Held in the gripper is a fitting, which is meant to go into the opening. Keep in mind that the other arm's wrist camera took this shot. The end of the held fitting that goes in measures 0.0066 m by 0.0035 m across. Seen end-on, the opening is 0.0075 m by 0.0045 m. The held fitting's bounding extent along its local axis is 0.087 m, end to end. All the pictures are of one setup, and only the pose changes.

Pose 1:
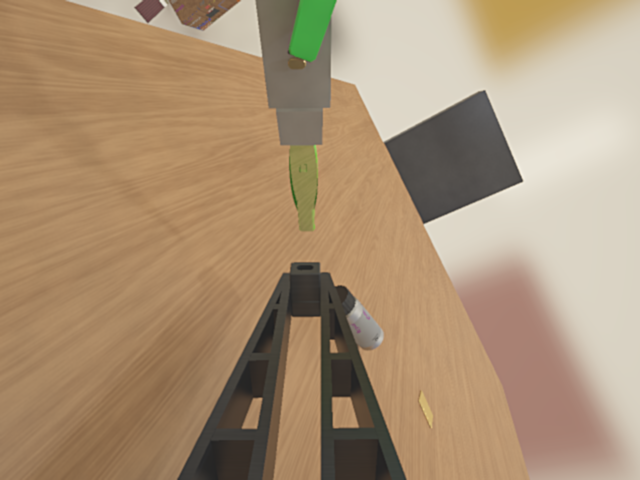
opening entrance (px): (305, 267)
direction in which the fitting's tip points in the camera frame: [0.01, 0.66, 0.75]
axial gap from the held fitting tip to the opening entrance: 18.9 mm

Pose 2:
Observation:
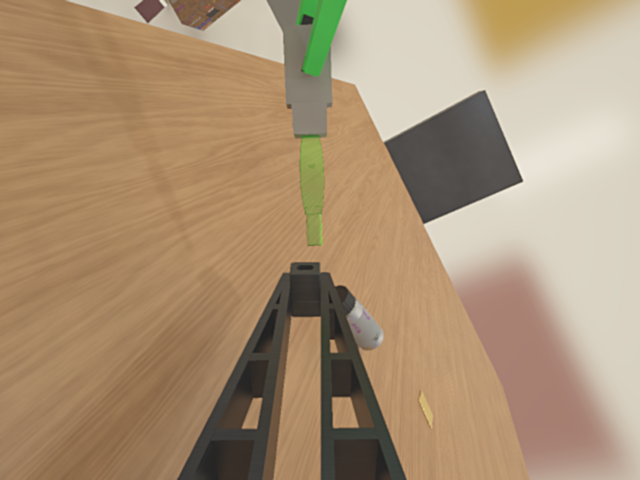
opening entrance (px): (305, 267)
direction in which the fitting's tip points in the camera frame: [0.04, 0.99, 0.12]
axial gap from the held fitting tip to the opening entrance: 11.4 mm

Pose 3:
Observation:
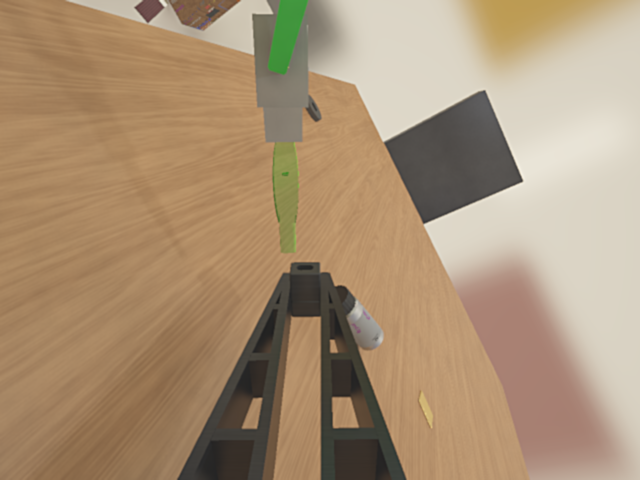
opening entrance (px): (305, 267)
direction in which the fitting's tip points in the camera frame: [0.00, 0.94, 0.34]
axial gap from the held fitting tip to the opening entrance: 10.1 mm

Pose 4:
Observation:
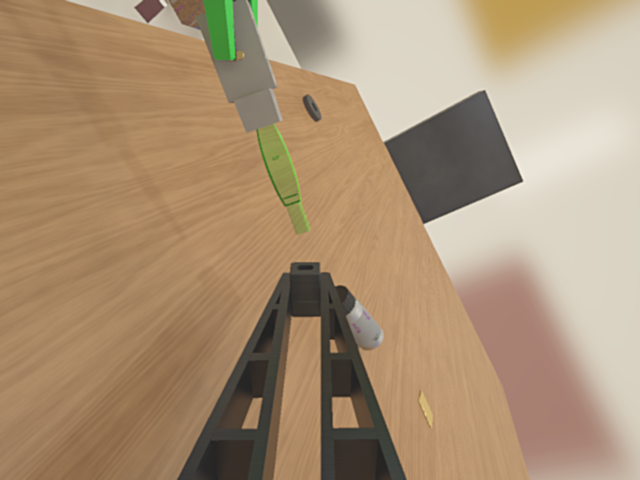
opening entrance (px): (305, 267)
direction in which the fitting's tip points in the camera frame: [0.31, 0.89, 0.33]
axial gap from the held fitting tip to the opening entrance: 16.6 mm

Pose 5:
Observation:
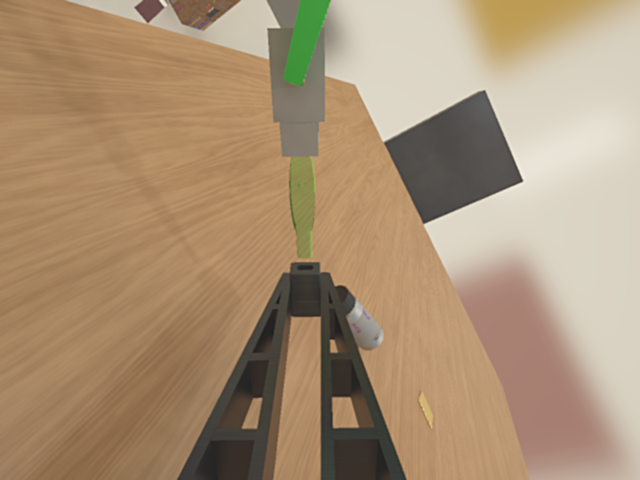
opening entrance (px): (305, 267)
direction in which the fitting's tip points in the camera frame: [0.01, 0.89, 0.45]
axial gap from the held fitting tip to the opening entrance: 5.5 mm

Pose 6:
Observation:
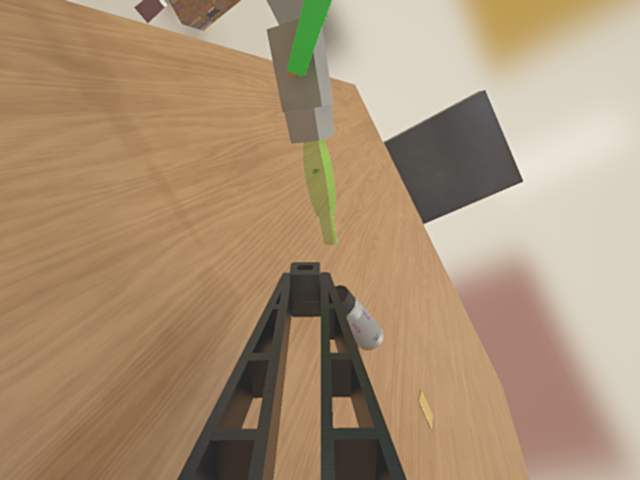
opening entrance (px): (305, 267)
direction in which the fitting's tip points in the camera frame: [0.17, 0.92, 0.36]
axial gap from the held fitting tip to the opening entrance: 9.1 mm

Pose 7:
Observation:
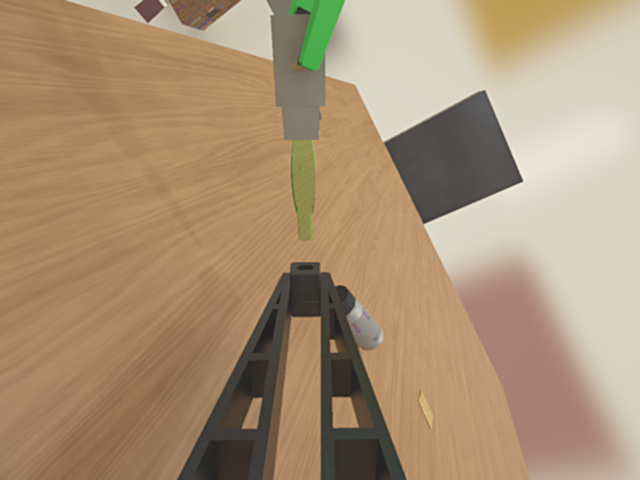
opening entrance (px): (305, 267)
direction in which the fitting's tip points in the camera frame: [0.01, 0.89, 0.45]
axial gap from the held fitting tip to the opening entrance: 9.7 mm

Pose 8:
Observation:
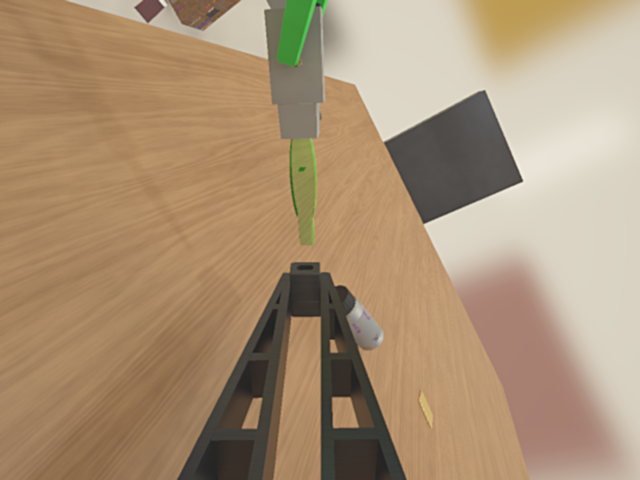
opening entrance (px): (305, 267)
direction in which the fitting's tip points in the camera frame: [0.04, 0.91, 0.42]
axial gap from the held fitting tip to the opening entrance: 11.3 mm
